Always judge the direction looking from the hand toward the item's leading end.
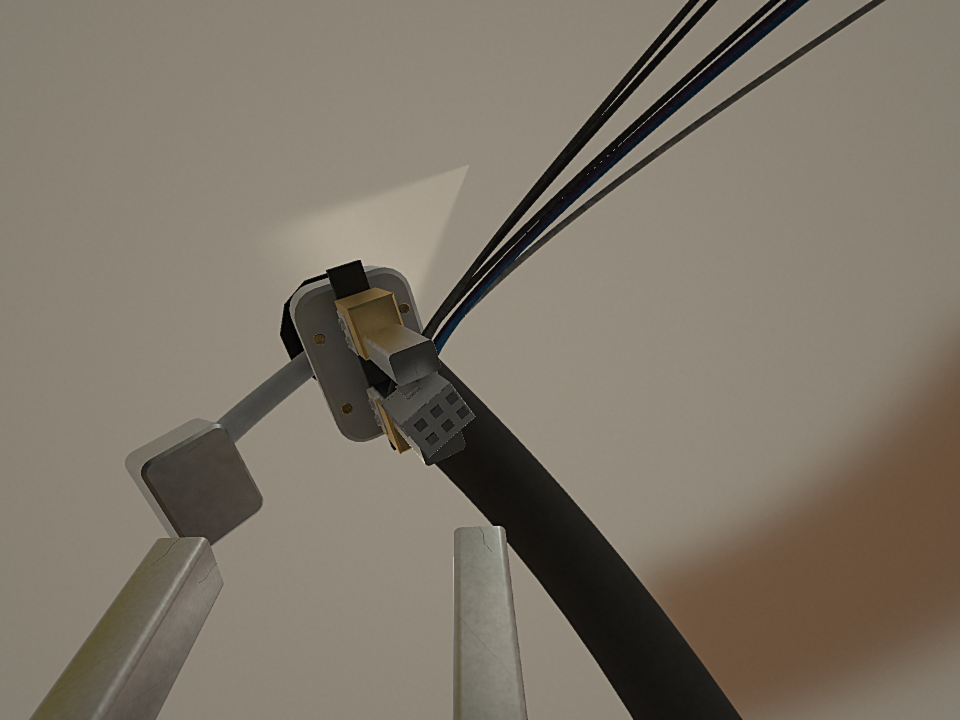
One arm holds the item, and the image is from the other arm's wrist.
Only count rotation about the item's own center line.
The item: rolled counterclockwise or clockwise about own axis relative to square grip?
Clockwise

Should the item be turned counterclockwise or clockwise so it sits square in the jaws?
Counterclockwise
